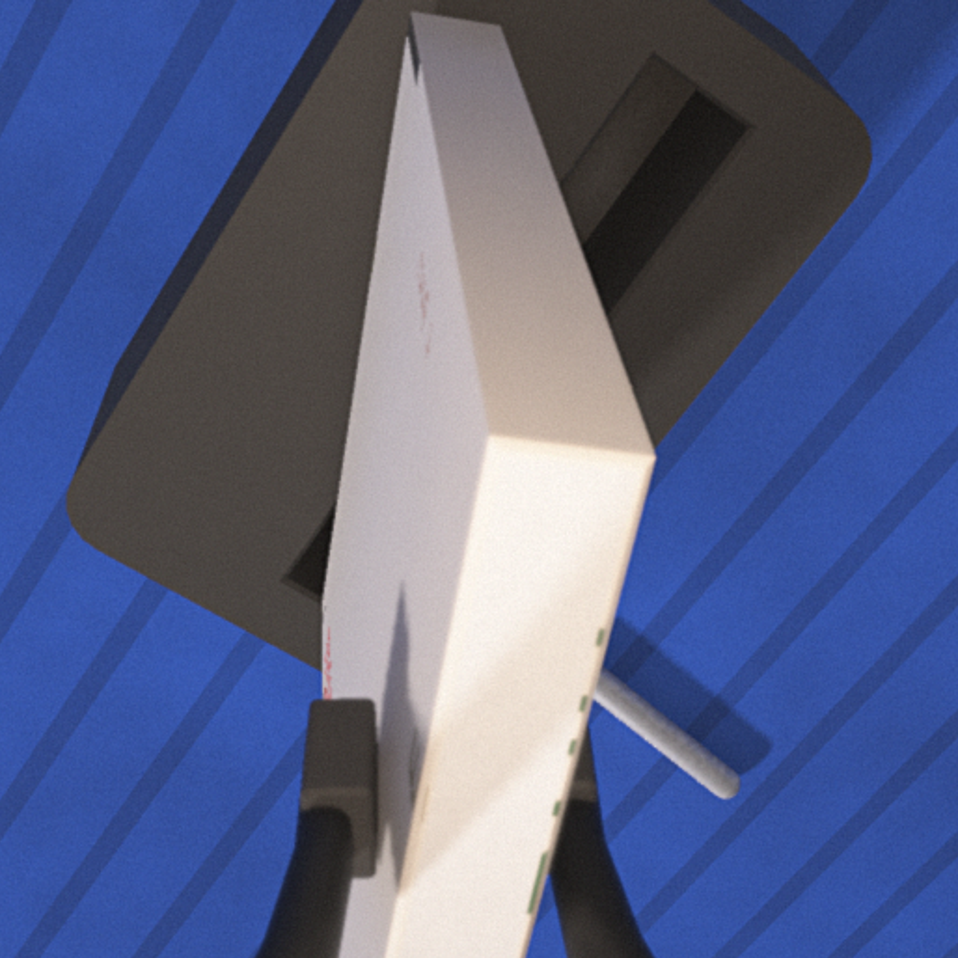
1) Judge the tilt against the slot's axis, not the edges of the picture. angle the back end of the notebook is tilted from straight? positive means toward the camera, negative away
-2°
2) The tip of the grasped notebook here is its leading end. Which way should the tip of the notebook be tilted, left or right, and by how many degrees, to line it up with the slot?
Right, 2 degrees
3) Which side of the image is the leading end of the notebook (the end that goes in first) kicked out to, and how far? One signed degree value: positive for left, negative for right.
2°
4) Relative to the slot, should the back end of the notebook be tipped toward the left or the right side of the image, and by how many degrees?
Toward the left side, 2 degrees
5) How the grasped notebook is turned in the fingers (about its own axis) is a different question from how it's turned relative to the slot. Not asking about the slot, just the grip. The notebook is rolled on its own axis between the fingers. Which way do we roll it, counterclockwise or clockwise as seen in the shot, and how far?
Counterclockwise, 11°
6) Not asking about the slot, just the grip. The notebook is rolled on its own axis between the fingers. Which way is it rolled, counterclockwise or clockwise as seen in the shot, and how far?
Clockwise, 11°
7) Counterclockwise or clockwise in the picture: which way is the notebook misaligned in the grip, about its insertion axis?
clockwise
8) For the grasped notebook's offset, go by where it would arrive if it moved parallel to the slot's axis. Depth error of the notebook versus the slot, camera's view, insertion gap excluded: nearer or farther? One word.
nearer
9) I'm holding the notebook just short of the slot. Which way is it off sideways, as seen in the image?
Left.
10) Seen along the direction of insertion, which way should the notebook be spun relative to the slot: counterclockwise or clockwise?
It should be spun clockwise.
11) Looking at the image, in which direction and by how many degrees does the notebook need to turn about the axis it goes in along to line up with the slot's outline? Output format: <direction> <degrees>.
clockwise 24
